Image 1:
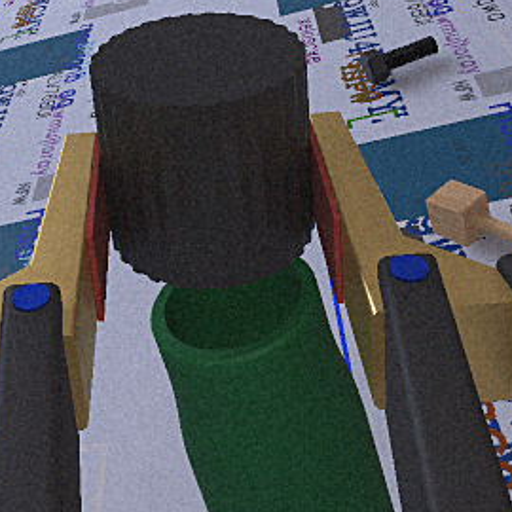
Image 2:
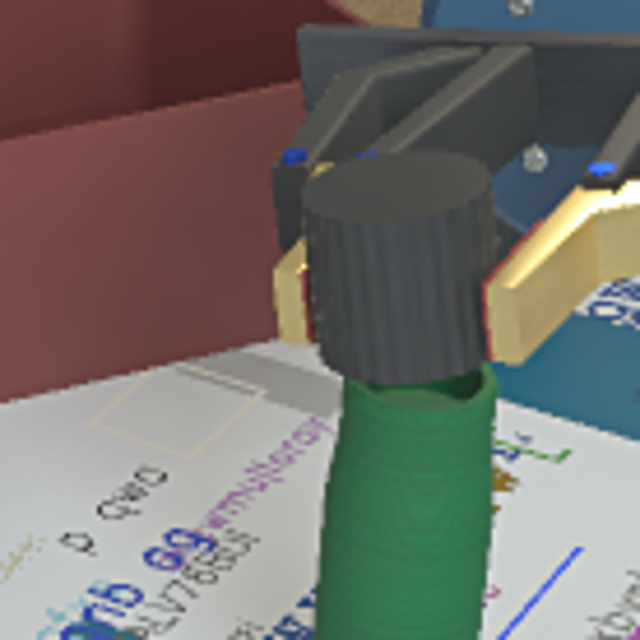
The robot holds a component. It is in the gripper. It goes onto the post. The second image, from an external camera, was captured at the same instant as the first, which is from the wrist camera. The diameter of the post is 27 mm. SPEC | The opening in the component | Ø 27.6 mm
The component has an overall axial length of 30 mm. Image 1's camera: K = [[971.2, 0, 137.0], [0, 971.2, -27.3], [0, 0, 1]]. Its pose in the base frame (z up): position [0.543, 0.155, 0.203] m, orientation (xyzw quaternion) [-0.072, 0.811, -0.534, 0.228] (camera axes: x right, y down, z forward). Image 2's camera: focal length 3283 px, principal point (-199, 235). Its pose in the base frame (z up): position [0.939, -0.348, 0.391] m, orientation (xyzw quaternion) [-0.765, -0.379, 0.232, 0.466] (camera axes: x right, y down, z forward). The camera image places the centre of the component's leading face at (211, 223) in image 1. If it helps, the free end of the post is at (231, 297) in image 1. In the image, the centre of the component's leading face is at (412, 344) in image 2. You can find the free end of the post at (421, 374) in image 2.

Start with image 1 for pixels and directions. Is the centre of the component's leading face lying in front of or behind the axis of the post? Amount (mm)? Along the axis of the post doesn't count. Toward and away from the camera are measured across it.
6.8 mm behind
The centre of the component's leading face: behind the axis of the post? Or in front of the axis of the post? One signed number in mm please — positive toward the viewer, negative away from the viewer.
-6.8
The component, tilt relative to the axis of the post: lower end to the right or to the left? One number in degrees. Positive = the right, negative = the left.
-11
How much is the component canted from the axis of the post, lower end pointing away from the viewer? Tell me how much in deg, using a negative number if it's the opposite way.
1
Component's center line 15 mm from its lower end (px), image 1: (204, 142)
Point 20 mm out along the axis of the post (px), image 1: (196, 192)
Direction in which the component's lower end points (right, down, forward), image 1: [0.10, 0.93, 0.34]
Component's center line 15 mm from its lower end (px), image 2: (403, 265)
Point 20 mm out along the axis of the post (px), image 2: (430, 274)
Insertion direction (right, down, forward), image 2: [0.00, 0.89, 0.46]
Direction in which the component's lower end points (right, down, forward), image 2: [0.17, 0.92, 0.36]
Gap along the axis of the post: 9.4 mm
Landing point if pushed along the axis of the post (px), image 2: (407, 391)
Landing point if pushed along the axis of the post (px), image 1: (227, 270)
